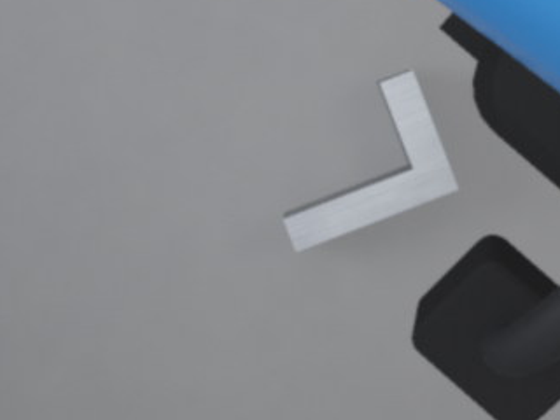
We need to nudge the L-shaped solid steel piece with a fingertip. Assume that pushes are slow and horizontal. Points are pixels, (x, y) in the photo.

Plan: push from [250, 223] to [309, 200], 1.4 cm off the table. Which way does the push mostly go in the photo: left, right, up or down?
right

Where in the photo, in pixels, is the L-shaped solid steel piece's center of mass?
[383, 172]

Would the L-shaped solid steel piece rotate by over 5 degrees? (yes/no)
no
